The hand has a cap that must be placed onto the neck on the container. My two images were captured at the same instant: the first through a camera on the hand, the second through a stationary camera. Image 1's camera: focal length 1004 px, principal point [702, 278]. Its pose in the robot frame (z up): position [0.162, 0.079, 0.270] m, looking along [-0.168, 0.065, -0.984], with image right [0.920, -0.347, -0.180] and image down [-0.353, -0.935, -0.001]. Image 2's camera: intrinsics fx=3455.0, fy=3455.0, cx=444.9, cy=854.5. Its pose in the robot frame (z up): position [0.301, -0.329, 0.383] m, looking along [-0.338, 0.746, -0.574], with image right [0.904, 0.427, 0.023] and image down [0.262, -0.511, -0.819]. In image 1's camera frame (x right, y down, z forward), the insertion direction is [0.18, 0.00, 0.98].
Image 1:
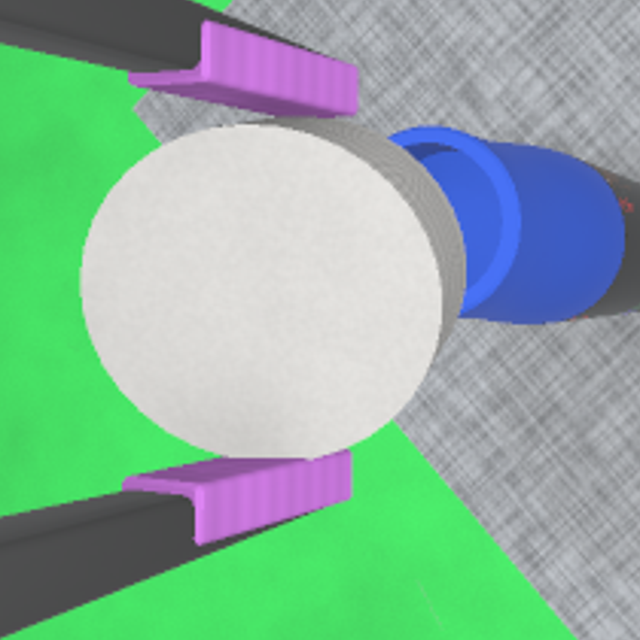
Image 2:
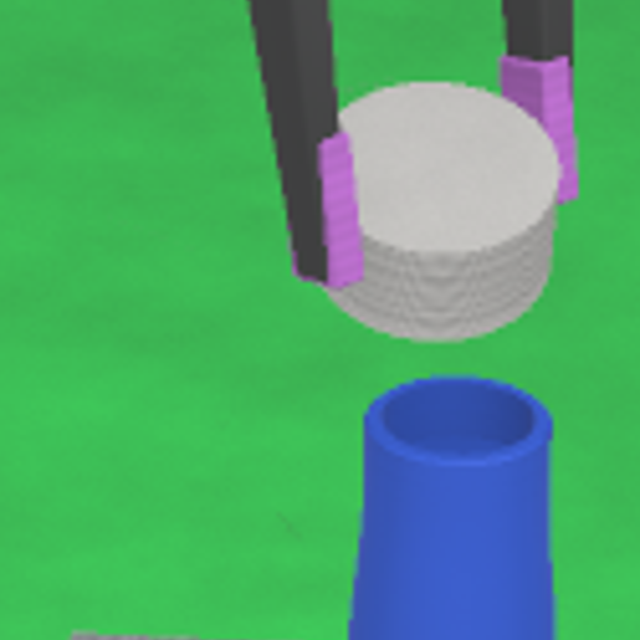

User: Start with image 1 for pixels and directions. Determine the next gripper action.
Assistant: Swing the cap's tail end 11° up in the image and 16° away from the camera, pivoting on its leading end. Shift the cap 6.8 mm up in the image and 0.6 mm away from the camera. Then slide it straight on.
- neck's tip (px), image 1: [425, 222]
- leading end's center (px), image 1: [315, 265]
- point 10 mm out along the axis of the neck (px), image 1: [393, 218]
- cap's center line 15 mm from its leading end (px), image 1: [274, 293]
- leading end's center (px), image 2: [431, 255]
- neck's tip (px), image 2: [458, 417]
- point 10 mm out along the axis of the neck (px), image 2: [460, 360]
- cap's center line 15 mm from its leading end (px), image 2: [435, 181]
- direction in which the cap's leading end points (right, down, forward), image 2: [-0.05, 0.58, 0.81]
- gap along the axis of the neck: 29.9 mm
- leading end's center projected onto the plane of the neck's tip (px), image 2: [427, 431]
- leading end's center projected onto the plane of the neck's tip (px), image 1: [426, 268]
